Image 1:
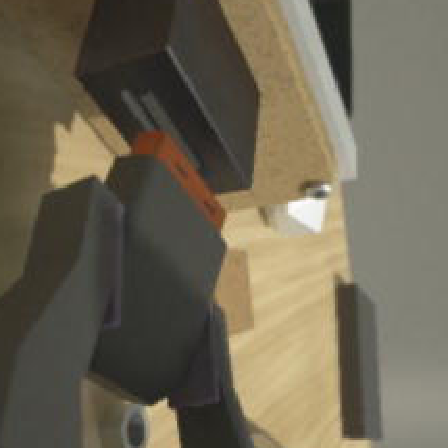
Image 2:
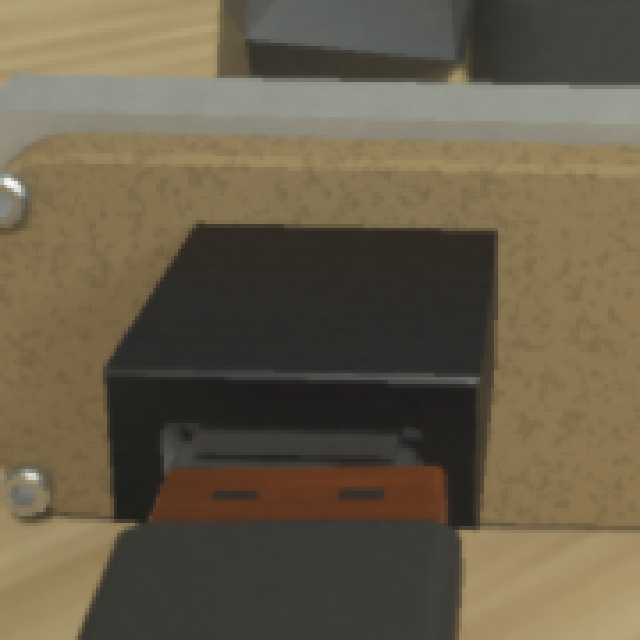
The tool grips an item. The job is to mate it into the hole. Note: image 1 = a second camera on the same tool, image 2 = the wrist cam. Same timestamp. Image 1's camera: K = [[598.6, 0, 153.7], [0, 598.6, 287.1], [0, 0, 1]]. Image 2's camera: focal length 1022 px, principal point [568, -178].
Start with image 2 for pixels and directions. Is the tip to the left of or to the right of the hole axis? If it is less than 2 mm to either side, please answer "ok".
right
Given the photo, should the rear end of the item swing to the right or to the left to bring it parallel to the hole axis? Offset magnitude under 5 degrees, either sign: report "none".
none
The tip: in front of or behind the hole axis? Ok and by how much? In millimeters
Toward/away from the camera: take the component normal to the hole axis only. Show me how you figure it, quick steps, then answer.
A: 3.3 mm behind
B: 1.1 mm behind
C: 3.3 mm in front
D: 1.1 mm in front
Image 2: tip at [308, 488], hole at [292, 454]
Image 1: tip at [185, 176], hole at [170, 138]
Let g be the gap along the axis, d the offset away from image 2's camera, and s the offset to the right in image 2
s ≈ 2.5 mm
In image 2 it looks 2.2 mm out along the axis: 0.69 g + 0.72 d - 0.01 s = 2.2
In image 1 it looks 3.9 mm across the axis (right is positive): -0.96 d + 0.29 s = 3.9
Solving: g = 6.7 mm, d = -3.3 mm
=> C
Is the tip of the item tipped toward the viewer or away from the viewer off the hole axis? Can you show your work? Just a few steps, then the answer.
Tip at [308, 488]
10 mm back along its center line: [282, 600]
If it were straight, that would be at [279, 584]
The difference has a component of 17.4 px away from the viewer
At about 9.9 px/mm, that's 17.4 / 9.9 = 1.8 mm
Its rear end leans asin(1.8 / 10) = 10° that way, so its tip points toward the viewer
=> toward
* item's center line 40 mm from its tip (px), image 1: [113, 384]
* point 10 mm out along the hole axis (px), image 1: [162, 182]
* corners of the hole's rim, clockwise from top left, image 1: [118, 92], [152, 82], [214, 178], [185, 183]
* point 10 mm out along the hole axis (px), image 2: [264, 539]
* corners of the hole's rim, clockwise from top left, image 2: [161, 422], [423, 428], [423, 484], [163, 479]
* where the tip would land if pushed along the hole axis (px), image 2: [325, 433]
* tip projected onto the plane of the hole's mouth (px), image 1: [190, 147]
